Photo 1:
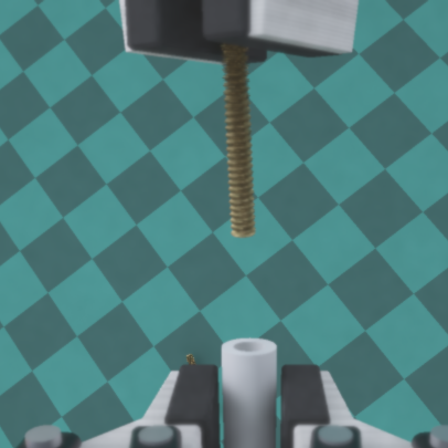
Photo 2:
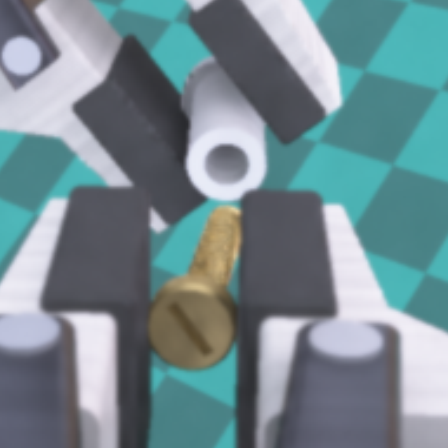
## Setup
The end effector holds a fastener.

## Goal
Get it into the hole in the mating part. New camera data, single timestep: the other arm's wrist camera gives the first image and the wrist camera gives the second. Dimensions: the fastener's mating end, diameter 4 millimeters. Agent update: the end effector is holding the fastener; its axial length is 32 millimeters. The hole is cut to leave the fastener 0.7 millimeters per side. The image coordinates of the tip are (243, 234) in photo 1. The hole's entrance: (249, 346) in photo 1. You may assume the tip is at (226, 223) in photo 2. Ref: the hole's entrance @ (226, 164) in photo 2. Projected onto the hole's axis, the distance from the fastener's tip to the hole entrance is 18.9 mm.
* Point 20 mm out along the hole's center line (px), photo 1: (248, 226)
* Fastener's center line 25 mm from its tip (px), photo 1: (235, 61)
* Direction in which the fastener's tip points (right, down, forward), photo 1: [0.03, 0.89, 0.46]
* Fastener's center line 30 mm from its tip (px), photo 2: (193, 319)
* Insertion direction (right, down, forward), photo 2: [0.03, -0.38, 0.92]
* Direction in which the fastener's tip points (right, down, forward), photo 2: [0.12, -0.22, 0.97]
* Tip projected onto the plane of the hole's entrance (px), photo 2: (227, 155)
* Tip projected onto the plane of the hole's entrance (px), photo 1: (244, 348)
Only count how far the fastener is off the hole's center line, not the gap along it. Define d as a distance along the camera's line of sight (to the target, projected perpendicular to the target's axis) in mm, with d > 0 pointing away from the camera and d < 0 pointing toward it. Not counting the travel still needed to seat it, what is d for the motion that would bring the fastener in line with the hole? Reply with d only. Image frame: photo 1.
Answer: 1
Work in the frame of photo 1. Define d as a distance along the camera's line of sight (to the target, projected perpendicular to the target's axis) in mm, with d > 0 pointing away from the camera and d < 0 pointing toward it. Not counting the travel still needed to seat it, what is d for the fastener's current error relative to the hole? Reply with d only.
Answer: -1
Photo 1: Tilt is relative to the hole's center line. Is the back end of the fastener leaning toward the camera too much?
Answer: Yes
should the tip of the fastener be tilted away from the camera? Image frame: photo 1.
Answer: no
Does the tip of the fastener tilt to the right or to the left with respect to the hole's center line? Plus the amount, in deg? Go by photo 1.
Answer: Right, 2 degrees
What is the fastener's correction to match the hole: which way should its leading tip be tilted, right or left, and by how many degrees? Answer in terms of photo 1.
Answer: Left, 2 degrees
